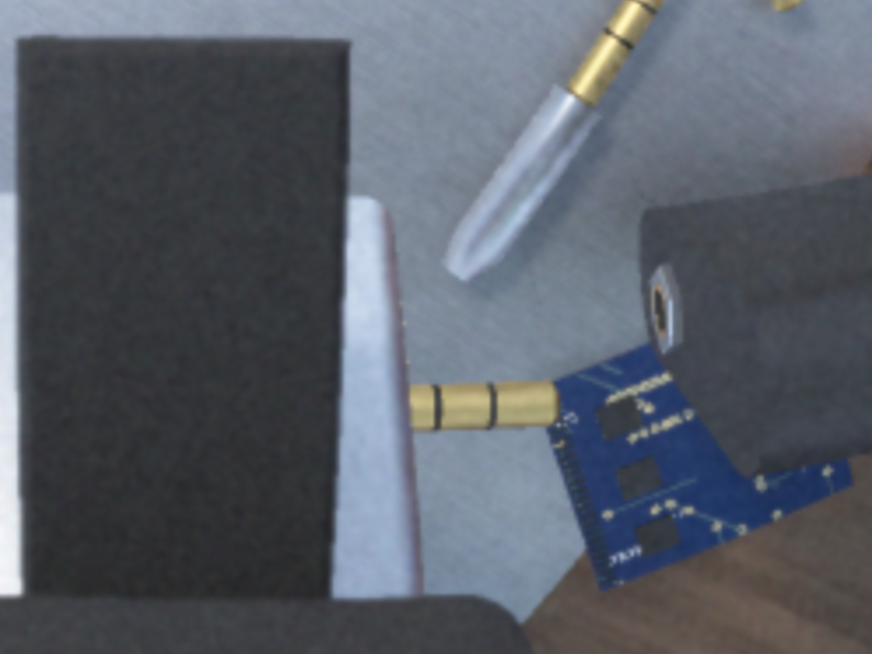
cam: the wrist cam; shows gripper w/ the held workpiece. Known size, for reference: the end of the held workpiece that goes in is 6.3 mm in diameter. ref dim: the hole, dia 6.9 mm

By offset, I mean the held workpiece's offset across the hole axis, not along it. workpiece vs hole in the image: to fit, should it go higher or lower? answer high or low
high

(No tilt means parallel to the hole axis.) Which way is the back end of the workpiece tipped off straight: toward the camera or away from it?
The back end is tipped toward the camera.

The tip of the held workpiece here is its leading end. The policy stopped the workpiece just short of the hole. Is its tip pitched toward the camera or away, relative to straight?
Its tip is pitched away from the camera.

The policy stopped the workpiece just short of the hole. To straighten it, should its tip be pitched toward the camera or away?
Its tip should be pitched toward the camera.

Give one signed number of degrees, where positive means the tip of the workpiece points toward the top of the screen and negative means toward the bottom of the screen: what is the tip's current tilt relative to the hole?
-5

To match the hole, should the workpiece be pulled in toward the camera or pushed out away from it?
Pushed out

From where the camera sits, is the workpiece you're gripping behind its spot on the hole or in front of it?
In front

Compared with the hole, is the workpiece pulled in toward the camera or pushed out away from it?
Pulled in
